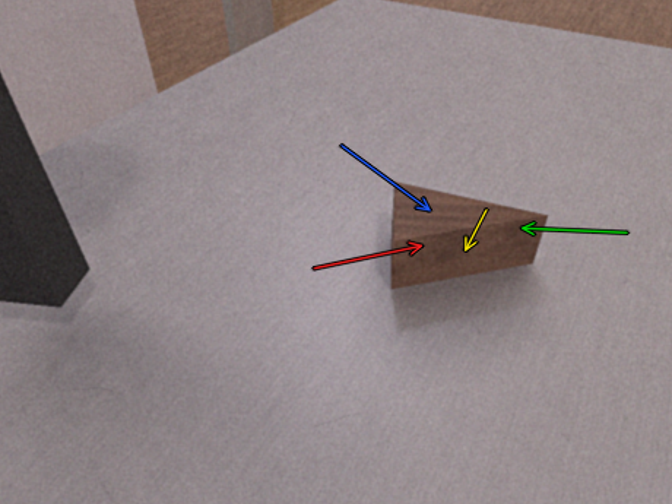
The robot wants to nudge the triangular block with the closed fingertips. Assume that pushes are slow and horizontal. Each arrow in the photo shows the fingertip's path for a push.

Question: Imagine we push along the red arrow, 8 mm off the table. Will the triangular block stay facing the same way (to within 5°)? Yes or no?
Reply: Yes
